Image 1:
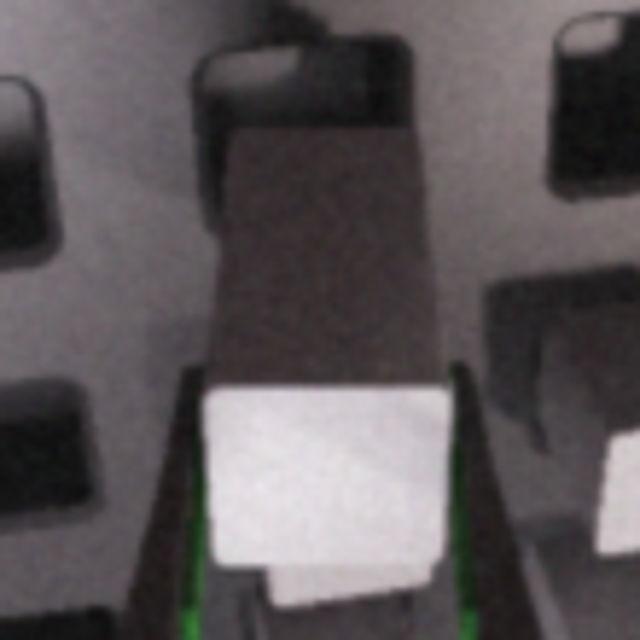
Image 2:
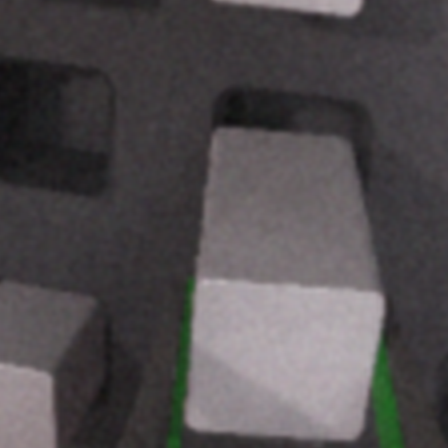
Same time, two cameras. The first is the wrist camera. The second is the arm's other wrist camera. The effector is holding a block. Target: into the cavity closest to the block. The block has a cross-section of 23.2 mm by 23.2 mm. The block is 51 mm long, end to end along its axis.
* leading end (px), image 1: (326, 208)
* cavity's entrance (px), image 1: (306, 140)
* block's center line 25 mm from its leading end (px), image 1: (326, 326)
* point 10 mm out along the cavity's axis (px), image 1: (319, 178)
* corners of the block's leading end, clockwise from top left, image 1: (228, 126), (422, 125), (416, 285), (236, 286)
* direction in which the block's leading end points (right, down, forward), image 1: [-0.02, -0.60, 0.80]
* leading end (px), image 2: (276, 195)
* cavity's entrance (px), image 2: (288, 168)
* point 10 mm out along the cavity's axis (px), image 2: (279, 190)
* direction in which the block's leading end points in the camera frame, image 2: [-0.01, -0.30, 0.95]
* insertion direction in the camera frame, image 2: [0.16, -0.27, 0.95]
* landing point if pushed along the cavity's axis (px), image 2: (289, 162)
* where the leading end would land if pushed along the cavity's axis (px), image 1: (305, 148)
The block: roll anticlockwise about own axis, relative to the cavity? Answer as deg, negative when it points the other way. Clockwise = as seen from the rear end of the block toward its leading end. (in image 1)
-1
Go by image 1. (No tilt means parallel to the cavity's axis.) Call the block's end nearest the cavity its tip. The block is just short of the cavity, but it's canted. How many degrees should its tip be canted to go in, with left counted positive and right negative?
+9°
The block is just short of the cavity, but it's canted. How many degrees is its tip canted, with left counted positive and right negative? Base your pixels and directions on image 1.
-9°
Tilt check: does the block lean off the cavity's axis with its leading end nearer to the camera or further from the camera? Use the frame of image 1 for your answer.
further
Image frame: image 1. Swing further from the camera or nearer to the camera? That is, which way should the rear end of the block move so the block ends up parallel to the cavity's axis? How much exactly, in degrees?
3° further
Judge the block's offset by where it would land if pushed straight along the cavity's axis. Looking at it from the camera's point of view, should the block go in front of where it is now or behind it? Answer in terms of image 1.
front
